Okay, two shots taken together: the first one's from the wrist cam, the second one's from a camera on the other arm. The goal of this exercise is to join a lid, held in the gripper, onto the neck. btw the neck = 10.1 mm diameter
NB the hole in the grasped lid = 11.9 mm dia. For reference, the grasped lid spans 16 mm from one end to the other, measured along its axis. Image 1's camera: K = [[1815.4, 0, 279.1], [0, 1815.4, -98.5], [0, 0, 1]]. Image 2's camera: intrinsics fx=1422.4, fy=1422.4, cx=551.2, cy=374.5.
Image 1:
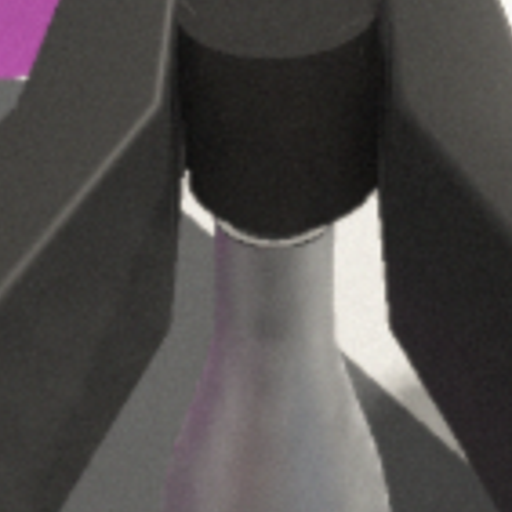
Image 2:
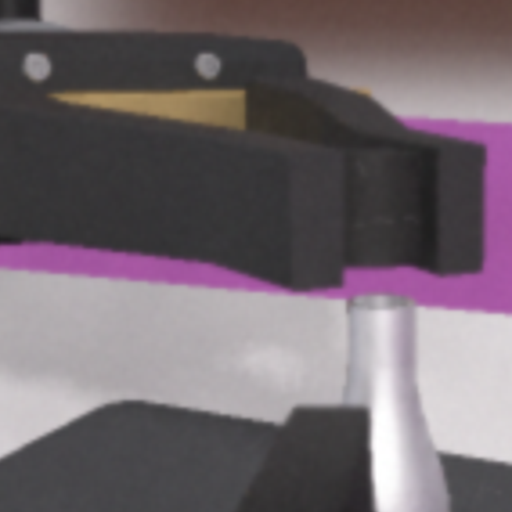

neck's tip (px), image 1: [274, 211]
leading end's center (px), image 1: [283, 174]
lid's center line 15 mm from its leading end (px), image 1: [276, 15]
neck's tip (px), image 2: [381, 300]
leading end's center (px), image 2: [368, 262]
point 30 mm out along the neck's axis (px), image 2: [381, 93]
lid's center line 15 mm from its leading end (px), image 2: [367, 159]
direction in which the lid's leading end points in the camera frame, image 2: [-0.02, 0.98, 0.19]
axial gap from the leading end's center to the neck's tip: 5 mm
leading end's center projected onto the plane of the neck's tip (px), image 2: [368, 298]
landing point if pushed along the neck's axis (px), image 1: [283, 230]
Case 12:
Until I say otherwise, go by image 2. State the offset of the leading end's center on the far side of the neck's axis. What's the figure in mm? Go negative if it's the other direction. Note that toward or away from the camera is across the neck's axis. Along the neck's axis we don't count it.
2
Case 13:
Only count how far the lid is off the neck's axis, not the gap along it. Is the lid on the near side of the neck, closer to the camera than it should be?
No
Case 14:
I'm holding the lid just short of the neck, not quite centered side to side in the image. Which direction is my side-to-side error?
Leftward.
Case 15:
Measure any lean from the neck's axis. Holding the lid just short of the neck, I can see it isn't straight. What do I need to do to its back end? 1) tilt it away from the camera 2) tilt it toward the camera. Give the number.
2
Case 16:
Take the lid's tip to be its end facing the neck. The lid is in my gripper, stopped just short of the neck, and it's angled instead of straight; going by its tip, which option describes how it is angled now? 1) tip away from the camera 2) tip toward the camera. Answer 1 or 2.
2
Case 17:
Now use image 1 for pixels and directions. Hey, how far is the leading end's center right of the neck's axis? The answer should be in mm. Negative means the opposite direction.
1
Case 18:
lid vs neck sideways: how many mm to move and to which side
1 mm, left
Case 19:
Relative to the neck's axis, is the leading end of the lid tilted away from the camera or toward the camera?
away
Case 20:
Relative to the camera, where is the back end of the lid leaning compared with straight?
Toward the camera
